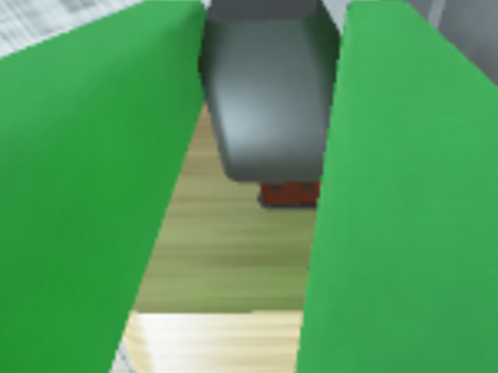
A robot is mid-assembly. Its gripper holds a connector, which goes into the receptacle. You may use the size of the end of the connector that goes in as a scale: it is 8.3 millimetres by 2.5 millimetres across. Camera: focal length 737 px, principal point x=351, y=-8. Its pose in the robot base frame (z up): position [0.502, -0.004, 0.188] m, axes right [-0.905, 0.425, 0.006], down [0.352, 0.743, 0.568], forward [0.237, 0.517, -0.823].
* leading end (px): x=296, y=197
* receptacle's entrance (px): x=296, y=196
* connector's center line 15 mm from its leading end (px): x=280, y=106
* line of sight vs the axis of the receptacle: 40°
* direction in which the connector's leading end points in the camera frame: [0.07, 0.83, 0.56]
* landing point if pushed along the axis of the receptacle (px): x=296, y=207
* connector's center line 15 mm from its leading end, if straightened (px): x=289, y=107
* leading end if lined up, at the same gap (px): x=296, y=186
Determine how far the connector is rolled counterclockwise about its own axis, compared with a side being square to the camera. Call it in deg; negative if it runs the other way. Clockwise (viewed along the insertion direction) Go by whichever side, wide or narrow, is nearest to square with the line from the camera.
-12
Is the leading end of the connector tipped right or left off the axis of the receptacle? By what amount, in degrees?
4° right
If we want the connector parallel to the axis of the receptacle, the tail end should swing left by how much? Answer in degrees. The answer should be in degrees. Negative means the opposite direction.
-4
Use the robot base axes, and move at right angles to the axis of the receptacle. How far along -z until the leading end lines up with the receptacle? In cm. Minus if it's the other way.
0.18
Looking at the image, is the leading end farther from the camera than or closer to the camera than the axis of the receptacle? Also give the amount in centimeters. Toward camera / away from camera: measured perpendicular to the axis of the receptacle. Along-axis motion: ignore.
0.18 cm closer
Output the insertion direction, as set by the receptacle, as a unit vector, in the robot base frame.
[0.42, 0.91, 0.00]
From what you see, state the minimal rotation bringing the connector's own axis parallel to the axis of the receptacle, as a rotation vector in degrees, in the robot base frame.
[-1, 0, -4]
